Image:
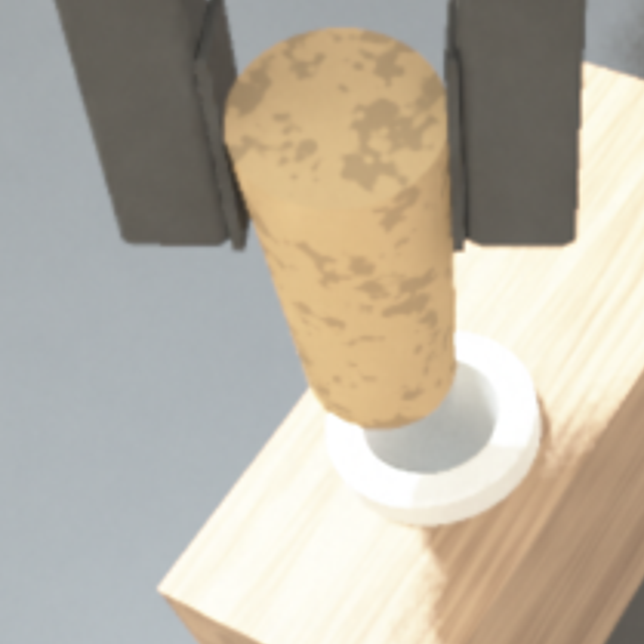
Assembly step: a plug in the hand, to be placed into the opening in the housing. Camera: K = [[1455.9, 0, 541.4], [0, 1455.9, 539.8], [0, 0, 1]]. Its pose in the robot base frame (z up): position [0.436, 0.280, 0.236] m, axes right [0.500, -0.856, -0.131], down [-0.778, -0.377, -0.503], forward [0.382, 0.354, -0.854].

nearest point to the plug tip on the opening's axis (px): x=392, y=305
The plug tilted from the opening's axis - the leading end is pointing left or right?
left
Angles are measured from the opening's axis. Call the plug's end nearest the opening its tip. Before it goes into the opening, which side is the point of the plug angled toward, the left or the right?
It's angled toward the left.
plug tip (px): x=381, y=363
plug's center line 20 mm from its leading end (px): x=363, y=260
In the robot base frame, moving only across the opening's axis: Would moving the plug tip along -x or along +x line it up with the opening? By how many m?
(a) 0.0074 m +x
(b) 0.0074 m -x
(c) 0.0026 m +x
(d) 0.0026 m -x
a
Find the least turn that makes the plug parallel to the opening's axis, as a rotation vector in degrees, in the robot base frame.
[-11, 3, 0]
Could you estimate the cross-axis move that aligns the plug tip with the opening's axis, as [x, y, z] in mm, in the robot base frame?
[7.4, 3.4, 0.0]
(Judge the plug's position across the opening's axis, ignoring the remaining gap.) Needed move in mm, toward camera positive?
-7.4 mm
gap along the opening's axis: 0.0214 m
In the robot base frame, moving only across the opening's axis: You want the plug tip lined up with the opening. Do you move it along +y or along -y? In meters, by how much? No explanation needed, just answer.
0.0034 m +y
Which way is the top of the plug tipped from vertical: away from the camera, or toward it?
toward
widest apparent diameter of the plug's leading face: 151 px
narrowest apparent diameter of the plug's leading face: 131 px
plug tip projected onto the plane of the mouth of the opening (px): x=420, y=469
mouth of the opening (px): x=430, y=414
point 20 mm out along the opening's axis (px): x=395, y=313
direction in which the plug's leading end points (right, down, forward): [-0.01, 0.39, 0.92]
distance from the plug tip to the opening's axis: 0.0081 m
